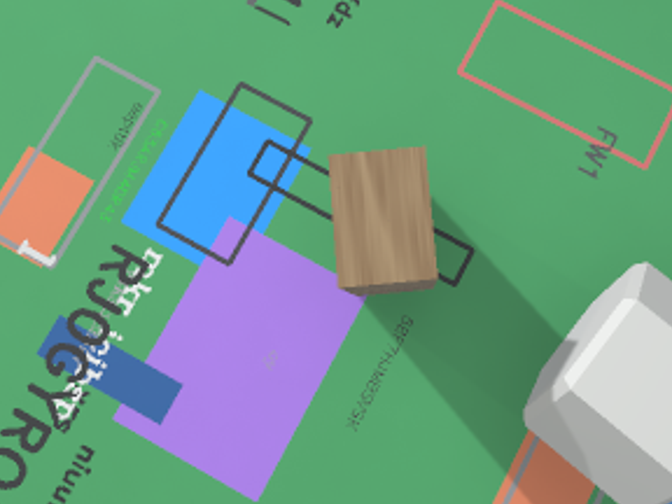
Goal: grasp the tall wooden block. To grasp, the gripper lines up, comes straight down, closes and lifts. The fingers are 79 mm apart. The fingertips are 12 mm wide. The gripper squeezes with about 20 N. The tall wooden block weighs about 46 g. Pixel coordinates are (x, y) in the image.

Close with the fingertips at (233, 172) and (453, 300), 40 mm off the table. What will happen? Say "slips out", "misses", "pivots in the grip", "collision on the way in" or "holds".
holds
